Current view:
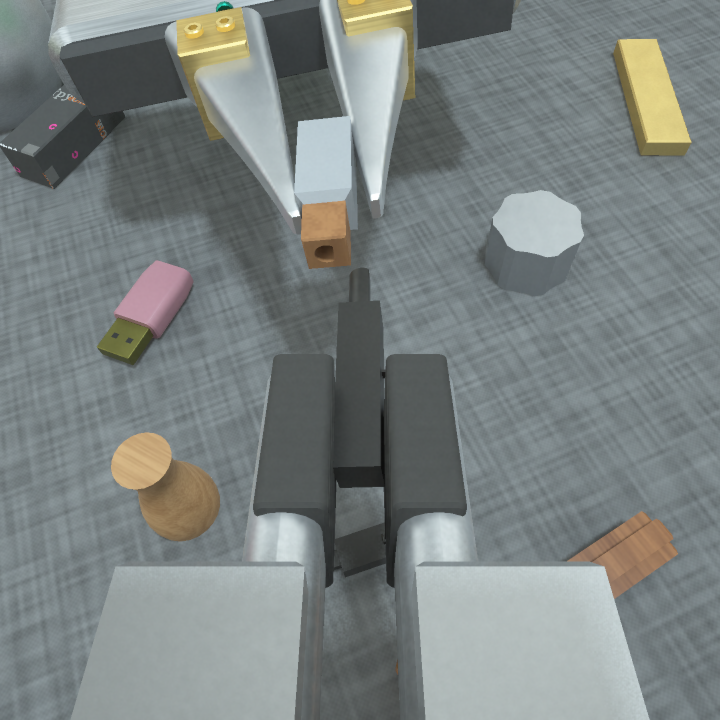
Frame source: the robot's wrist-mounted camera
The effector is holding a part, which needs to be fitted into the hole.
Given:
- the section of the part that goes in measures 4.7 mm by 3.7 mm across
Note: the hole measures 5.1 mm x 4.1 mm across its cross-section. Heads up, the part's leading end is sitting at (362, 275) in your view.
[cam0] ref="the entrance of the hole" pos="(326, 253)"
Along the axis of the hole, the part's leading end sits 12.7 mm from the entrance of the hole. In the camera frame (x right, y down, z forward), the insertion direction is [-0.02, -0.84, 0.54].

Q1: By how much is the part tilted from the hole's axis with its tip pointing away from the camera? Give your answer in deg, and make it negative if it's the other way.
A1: 0
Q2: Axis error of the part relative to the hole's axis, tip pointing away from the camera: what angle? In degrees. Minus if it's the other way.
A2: 0
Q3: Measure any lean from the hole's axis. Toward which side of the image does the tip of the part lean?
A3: Right
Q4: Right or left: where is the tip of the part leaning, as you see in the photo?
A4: right
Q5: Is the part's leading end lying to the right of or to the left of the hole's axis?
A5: right
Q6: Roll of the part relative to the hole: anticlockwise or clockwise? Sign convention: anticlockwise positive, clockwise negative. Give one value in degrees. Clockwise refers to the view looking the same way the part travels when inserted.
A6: 0
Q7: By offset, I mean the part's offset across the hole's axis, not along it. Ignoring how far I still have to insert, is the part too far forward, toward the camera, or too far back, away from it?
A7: It's too far forward.
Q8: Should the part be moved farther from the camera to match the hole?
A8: Yes
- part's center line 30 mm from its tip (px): (360, 424)
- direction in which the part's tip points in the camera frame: [0.01, -0.85, 0.53]
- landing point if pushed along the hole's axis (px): (360, 225)
